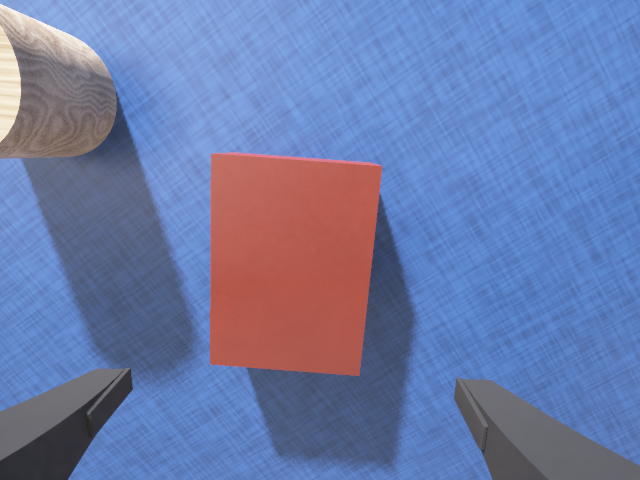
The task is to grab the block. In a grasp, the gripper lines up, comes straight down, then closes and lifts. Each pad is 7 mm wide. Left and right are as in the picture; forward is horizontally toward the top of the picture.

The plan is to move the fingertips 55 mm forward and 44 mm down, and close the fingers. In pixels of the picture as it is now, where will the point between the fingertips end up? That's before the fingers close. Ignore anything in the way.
(302, 167)

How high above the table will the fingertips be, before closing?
13 mm

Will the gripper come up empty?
No.

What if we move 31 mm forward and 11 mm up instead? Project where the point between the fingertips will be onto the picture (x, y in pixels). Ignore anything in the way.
(285, 289)

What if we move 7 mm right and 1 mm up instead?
(318, 386)

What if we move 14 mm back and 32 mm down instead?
(301, 362)

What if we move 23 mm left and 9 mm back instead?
(208, 411)

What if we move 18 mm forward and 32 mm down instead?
(300, 278)

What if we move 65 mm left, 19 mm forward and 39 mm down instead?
(122, 268)

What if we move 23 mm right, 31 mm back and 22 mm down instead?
(365, 424)

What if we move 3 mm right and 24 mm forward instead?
(301, 301)
